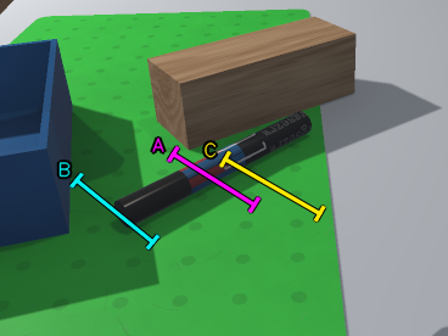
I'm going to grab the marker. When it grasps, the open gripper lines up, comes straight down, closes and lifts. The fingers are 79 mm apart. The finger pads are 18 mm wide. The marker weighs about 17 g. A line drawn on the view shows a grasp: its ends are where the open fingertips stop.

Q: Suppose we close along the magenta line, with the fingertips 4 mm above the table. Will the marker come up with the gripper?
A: Yes.
